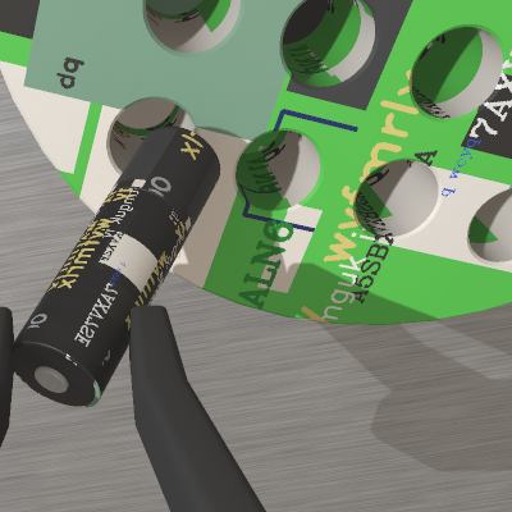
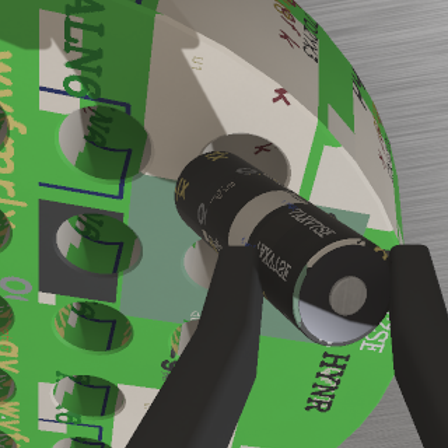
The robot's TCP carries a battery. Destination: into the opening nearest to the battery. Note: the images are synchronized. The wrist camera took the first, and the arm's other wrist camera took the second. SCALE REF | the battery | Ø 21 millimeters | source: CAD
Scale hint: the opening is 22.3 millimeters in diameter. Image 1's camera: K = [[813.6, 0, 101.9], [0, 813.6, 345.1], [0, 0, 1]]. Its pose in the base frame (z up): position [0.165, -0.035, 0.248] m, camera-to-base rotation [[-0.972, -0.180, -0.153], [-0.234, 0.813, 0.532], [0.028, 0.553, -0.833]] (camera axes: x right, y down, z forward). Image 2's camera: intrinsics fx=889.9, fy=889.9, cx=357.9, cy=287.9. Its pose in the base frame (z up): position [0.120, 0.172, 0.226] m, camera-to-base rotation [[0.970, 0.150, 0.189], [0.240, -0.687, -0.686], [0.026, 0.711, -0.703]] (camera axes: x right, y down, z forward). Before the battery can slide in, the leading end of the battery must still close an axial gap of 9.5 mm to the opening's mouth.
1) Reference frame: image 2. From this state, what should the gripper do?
Swing the battery's back end 22° left and 26° to the far side, pivoting on its leading end. Move the battery 6.2 mm right. Then push it straight in.
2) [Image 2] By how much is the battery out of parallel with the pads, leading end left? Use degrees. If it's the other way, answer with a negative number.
+26
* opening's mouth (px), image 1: [153, 143]
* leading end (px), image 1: [180, 160]
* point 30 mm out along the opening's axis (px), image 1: [163, 189]
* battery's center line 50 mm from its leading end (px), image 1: [94, 306]
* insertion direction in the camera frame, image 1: [-0.03, -0.55, 0.83]
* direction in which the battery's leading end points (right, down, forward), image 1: [0.42, -0.75, 0.52]
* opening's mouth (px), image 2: [243, 171]
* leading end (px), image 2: [215, 192]
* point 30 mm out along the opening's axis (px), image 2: [235, 252]
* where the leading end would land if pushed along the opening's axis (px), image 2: [218, 168]
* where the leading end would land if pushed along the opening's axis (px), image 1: [176, 147]
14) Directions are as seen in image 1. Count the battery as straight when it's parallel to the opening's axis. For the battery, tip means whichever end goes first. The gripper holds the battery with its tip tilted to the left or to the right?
The tip is tilted to the right.
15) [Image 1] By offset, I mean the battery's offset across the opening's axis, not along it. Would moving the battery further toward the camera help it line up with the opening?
Yes
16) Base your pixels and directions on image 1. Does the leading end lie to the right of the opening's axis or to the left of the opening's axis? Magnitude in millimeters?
right, 5.6 mm
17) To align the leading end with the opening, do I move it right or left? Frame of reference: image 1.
left
